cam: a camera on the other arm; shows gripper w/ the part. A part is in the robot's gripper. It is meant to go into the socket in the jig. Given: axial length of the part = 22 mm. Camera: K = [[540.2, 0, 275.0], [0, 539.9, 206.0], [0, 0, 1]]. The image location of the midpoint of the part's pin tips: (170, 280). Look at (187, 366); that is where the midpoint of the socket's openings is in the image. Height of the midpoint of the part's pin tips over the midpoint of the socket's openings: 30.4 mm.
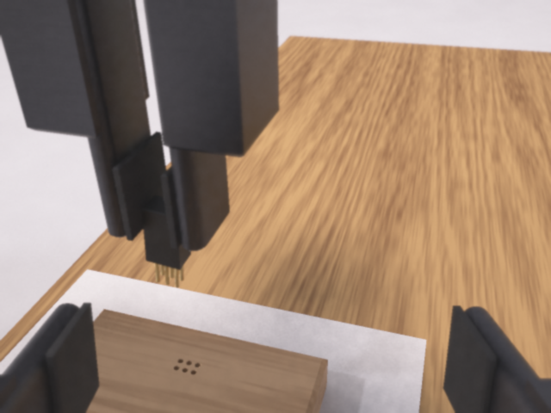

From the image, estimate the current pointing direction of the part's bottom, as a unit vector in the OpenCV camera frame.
[-0.07, 0.82, 0.57]
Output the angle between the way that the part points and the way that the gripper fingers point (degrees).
6
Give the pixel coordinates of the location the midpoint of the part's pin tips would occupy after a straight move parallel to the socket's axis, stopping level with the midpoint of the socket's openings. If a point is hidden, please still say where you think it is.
(183, 365)
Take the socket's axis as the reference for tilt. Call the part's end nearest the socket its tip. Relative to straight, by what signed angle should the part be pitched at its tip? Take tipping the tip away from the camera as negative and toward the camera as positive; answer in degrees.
+3°
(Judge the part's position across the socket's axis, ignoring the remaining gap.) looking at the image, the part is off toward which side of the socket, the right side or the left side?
the left side
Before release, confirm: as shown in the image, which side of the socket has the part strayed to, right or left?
Left
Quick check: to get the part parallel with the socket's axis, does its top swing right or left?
Left
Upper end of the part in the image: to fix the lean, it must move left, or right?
left
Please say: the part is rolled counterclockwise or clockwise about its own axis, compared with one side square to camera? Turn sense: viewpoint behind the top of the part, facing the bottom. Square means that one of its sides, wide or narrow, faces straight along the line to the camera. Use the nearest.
Clockwise
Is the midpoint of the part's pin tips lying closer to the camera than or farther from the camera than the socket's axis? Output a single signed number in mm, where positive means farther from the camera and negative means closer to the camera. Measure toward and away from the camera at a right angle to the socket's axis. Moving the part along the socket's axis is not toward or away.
0.5
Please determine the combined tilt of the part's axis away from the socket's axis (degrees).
6
